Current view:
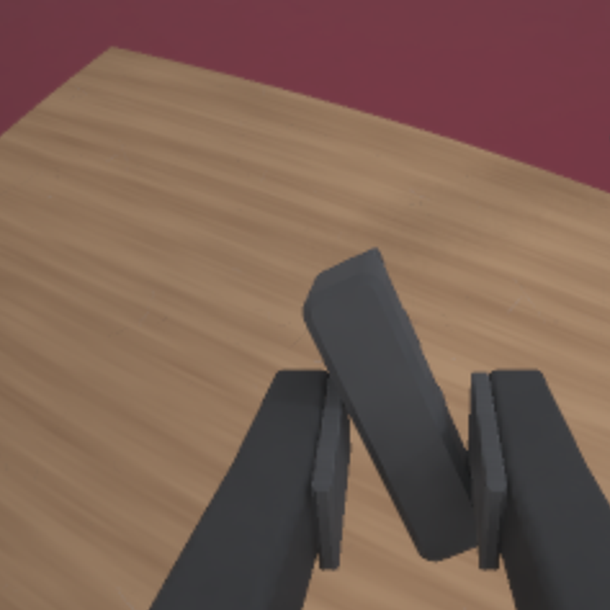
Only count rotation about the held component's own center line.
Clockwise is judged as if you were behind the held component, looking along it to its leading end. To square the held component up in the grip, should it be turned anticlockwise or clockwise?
clockwise

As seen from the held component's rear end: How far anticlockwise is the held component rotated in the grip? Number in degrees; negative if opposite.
23

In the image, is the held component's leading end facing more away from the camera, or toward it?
away

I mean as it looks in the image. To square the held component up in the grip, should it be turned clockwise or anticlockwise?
clockwise

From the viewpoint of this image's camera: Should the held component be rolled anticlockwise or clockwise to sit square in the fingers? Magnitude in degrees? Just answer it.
clockwise, 23 degrees
